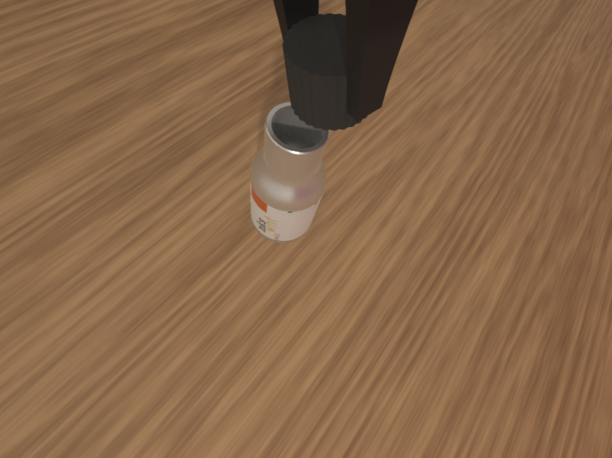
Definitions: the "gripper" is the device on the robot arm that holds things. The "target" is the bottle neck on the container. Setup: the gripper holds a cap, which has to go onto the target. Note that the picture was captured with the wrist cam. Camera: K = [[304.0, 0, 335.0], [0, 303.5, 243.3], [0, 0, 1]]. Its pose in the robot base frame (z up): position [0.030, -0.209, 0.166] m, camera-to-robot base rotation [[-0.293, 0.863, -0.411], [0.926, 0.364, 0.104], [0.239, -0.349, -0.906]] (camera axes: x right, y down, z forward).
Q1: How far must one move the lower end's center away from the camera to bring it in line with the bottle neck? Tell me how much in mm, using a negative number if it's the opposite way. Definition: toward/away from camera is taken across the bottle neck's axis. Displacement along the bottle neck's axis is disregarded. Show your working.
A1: Lower end at [331, 99], bottle neck at [298, 126]
Gap along the axis ≈ 10.5 mm
Pushed straight on, it lands at [325, 120]
Its miss has a component of 13.1 px farther from the camera
Scale that way ≈ 2.06 px/mm
Offset = 13.1 / 2.06 = 6.4 mm
Final answer: -6.4

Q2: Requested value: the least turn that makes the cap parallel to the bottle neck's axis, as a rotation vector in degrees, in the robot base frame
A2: [-13, -1, 0]

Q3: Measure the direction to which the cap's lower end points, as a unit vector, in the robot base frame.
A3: [-0.02, 0.23, -0.97]

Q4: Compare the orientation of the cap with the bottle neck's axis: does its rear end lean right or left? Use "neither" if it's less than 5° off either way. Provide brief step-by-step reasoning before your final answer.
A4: Lower end at [331, 99]
10 mm back along its center line: [331, 73]
If it were straight, that would be at [338, 75]
The difference has a component of 7.2 px left
At about 3.15 px/mm, that's 7.2 / 3.15 = 2.3 mm
Its rear end leans asin(2.3 / 10) = 13° that way, so its lower end points right
Final answer: Left
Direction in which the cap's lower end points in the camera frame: [-0.02, 0.41, 0.91]
